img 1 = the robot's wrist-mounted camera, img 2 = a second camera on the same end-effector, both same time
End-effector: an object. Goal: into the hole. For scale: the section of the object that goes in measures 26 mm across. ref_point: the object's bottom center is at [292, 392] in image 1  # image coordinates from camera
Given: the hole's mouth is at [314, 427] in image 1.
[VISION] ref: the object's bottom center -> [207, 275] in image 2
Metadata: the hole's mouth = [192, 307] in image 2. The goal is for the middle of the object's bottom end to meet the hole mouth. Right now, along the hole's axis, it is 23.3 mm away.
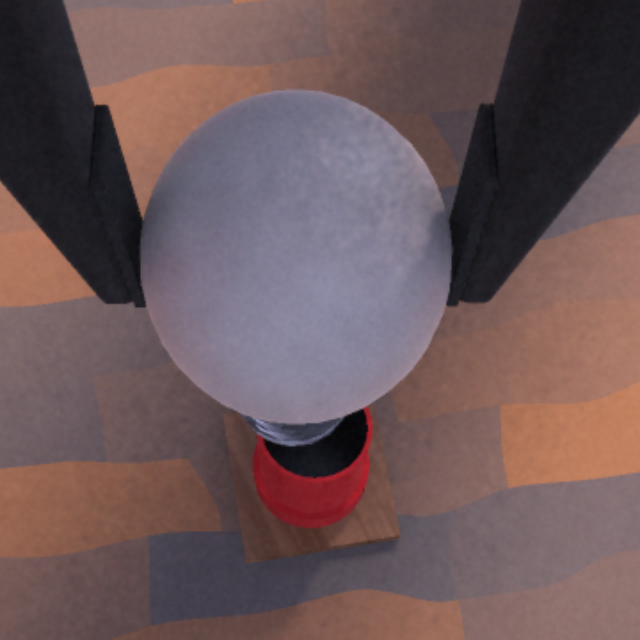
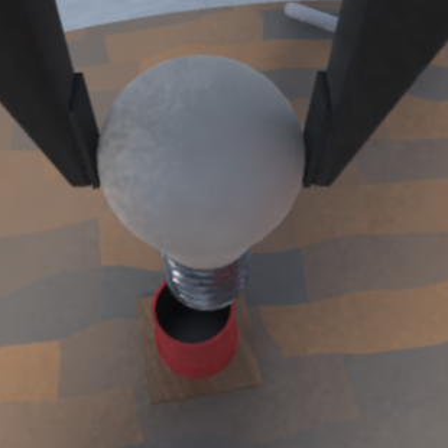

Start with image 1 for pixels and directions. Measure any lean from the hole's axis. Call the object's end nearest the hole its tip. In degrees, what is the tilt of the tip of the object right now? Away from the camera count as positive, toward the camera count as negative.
+5°

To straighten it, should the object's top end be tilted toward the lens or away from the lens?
Away from the lens, 5 degrees.

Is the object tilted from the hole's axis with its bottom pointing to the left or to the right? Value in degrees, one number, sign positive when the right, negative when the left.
0

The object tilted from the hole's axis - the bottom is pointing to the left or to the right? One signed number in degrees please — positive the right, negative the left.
0

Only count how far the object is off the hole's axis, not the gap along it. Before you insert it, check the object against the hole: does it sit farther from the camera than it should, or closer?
Closer

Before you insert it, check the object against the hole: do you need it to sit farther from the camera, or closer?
Farther

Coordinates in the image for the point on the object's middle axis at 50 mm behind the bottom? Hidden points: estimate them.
[295, 285]

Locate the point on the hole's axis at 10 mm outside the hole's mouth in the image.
[316, 411]

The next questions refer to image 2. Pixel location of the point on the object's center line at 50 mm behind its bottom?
[201, 171]

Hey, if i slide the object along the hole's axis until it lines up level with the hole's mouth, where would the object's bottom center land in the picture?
[209, 303]

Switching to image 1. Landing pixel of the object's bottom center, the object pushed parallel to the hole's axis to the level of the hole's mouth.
[291, 432]

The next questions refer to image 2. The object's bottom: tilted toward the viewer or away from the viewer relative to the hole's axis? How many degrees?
toward, 5 degrees
